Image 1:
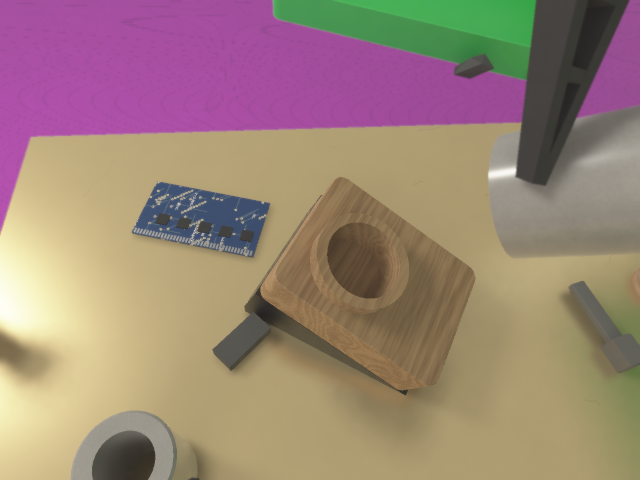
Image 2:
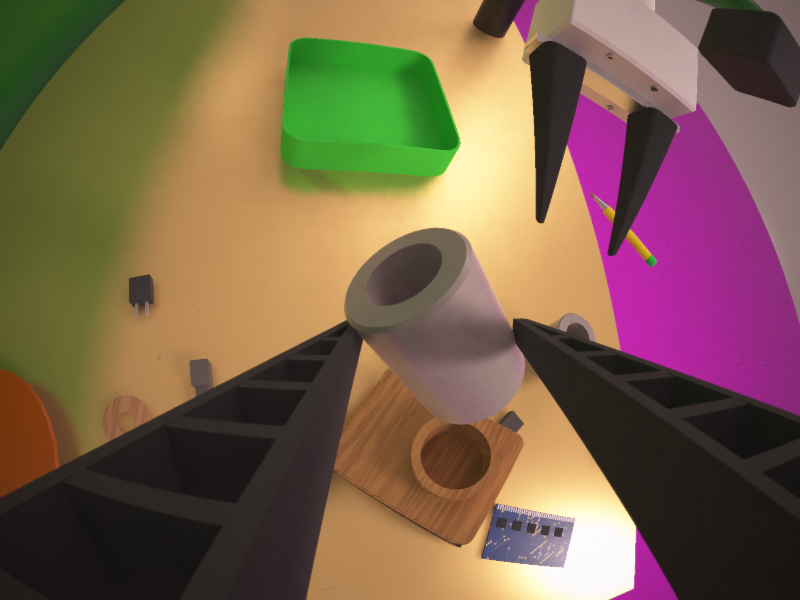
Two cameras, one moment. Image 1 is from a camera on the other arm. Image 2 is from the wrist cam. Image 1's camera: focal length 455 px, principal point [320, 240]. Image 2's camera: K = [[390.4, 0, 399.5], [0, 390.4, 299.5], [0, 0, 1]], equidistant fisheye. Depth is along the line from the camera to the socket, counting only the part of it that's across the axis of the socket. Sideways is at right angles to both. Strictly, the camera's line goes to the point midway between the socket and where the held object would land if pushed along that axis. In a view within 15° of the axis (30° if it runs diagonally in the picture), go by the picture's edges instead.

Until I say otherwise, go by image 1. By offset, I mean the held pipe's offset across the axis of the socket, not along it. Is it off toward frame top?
No
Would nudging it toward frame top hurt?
No
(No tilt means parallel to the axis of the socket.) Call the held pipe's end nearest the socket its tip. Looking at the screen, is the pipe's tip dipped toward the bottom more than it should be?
No
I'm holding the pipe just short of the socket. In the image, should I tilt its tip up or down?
Down
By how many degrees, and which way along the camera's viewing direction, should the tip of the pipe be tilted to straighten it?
18° away from the camera
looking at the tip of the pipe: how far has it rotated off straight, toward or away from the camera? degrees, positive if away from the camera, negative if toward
-18°
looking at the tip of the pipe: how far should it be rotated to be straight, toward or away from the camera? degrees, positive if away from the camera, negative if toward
+18°
